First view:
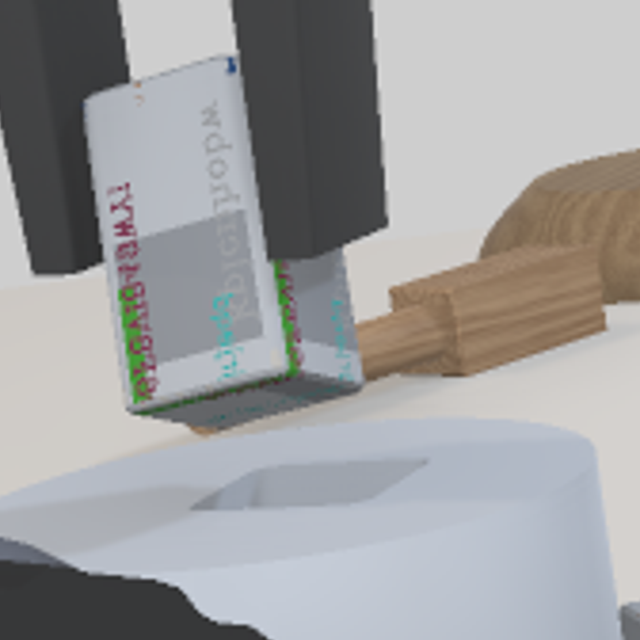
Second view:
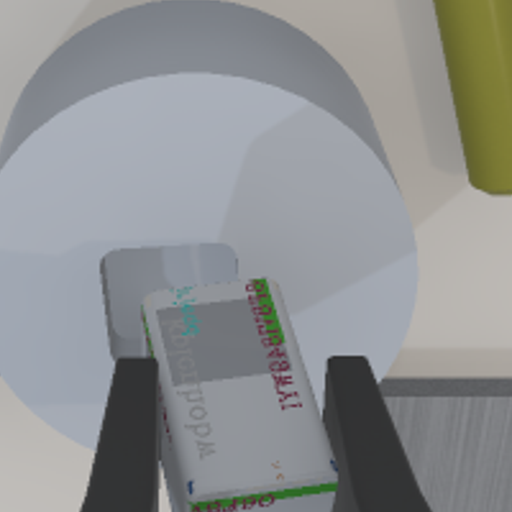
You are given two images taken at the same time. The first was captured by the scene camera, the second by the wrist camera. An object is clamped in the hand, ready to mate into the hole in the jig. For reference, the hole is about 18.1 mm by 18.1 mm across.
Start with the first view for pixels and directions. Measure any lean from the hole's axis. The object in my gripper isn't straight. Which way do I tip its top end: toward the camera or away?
Toward the camera.
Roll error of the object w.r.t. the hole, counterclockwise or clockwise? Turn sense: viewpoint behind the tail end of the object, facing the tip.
Clockwise
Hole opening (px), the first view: (309, 484)
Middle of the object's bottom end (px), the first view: (246, 402)
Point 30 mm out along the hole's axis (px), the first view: (262, 161)
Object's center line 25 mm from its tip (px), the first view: (207, 140)
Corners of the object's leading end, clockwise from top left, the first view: (123, 412), (277, 372), (367, 391), (216, 430)
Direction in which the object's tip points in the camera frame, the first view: [0.13, 0.95, -0.28]
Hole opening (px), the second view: (172, 306)
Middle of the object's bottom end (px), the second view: (207, 328)
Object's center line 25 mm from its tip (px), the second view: (251, 489)
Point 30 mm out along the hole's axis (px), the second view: (172, 436)
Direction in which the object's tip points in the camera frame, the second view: [-0.21, -0.76, 0.62]
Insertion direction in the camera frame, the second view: [-0.04, -0.52, 0.85]
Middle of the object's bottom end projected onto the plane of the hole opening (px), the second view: (206, 297)
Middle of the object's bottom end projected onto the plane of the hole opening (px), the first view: (259, 489)
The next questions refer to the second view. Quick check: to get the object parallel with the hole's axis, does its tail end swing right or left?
Left
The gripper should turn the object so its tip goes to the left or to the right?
So the tip goes to the right.
